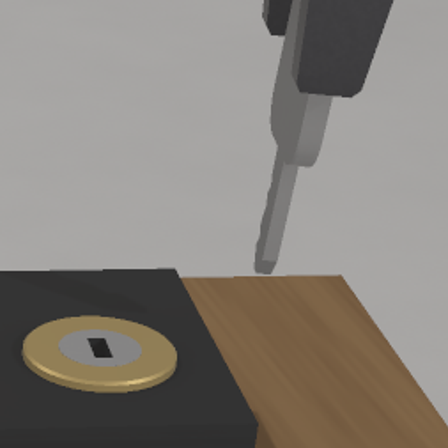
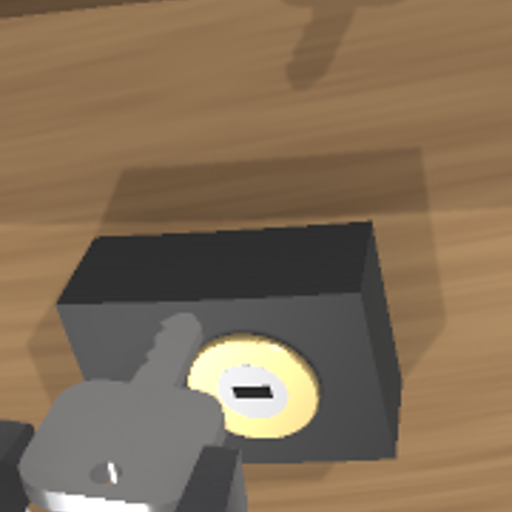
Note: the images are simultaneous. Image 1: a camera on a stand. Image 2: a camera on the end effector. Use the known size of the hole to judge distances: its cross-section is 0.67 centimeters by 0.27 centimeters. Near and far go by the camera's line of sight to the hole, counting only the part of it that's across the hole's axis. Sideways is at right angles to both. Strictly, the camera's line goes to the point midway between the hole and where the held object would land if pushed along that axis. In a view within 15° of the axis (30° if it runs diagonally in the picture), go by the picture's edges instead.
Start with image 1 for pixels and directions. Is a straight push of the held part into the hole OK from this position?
Not yet. Swing the held part's tail end 4 degrees to the left, pivoting on its tip. Twist it 7 degrees anticlockwise, as seen from its tail end. Shift the held part 22.1 mm to the left and 8.8 mm nearer to the camera. Then push it straight in.
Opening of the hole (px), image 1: (99, 348)
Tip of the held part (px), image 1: (262, 271)
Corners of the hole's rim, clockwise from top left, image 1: (86, 338), (104, 337), (113, 358), (95, 358)
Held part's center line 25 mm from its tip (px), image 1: (298, 106)
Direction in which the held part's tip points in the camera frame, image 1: [-0.09, 0.86, 0.50]
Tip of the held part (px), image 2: (187, 319)
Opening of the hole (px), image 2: (252, 392)
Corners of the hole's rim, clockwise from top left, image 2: (231, 386), (269, 385), (273, 397), (235, 398)
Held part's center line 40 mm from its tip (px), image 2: (100, 500)
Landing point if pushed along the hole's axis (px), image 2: (203, 278)
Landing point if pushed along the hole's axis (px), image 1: (253, 337)

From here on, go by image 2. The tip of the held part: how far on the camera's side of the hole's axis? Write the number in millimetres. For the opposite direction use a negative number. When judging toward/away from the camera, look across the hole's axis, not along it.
+19.8

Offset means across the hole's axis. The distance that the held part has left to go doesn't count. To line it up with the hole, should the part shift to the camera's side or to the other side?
the other side
